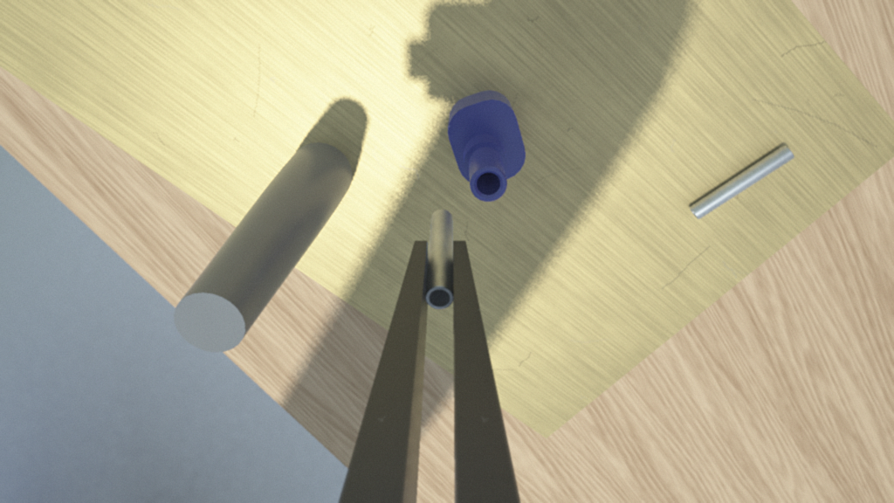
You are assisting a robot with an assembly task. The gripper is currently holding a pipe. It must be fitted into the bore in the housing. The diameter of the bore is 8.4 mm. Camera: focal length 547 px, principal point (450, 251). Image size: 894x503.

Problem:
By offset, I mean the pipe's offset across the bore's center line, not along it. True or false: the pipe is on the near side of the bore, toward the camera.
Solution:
False
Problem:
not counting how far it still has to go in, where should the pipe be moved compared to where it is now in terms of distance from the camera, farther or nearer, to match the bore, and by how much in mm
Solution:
nearer, 5.6 mm
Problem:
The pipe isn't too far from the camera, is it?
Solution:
Yes, it is.
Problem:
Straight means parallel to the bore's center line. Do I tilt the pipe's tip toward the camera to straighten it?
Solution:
No.
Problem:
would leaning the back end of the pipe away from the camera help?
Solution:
no
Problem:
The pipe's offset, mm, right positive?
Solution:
-16.2 mm
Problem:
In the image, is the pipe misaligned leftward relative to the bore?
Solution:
Yes
